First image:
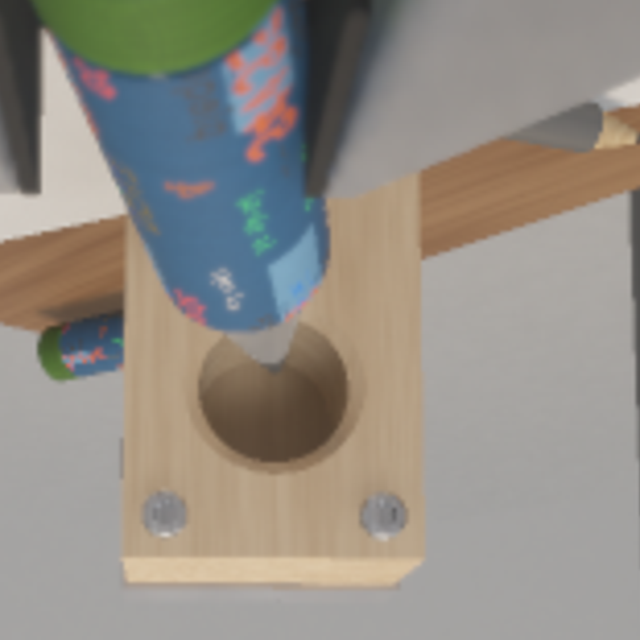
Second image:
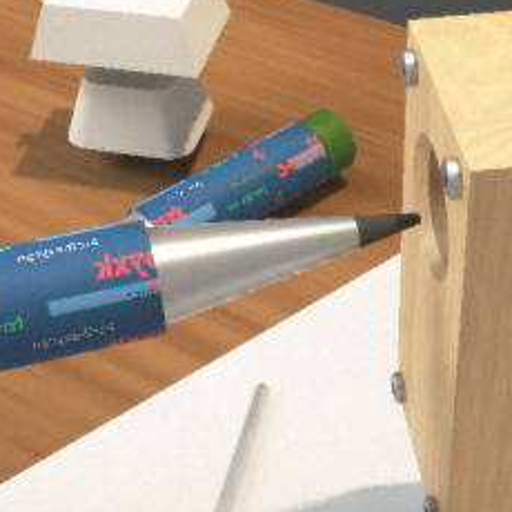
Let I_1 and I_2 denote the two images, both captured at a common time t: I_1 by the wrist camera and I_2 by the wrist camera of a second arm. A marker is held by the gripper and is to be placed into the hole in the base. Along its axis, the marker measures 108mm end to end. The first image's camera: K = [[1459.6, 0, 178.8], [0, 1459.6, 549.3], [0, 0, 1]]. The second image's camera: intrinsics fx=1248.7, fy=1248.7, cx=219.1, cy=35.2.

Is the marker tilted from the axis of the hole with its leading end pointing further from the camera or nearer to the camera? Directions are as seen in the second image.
Further
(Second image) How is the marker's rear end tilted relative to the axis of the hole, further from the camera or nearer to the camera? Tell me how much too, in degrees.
5.9° nearer
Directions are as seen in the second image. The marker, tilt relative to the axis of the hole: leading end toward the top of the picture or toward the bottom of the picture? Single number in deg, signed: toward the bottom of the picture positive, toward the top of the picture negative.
-6.4
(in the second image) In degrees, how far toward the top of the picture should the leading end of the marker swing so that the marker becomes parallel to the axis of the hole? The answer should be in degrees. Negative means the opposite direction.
-6.4
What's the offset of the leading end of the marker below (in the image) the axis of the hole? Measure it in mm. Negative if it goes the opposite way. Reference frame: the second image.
1.5
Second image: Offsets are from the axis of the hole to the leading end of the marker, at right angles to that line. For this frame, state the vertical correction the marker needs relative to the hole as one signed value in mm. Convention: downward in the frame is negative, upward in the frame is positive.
+1.5 mm
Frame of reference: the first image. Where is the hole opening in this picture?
(274,385)
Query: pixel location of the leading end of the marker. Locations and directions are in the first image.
(275,367)
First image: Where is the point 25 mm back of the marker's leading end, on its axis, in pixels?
(258,305)
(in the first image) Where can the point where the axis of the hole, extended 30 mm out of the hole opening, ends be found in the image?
(294,316)
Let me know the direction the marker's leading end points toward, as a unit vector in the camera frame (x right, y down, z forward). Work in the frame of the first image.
[0.14, 0.16, 0.98]
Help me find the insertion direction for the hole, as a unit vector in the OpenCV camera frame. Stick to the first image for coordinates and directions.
[-0.01, 0.14, 0.99]
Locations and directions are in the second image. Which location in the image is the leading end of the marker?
(419,218)
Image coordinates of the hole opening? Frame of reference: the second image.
(430,207)
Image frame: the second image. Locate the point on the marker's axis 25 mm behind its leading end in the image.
(267,251)
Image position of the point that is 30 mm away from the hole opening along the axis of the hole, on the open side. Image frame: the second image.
(242,225)
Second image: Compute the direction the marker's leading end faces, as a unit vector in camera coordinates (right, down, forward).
[0.97, -0.18, 0.16]
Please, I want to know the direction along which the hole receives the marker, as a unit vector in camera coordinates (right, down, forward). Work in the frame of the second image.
[1.00, -0.09, 0.04]
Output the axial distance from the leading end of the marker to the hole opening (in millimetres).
1.8
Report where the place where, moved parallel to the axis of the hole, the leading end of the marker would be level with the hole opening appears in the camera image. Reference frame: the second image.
(430,217)
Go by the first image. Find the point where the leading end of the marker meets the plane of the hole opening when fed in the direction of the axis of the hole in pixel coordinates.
(274,371)
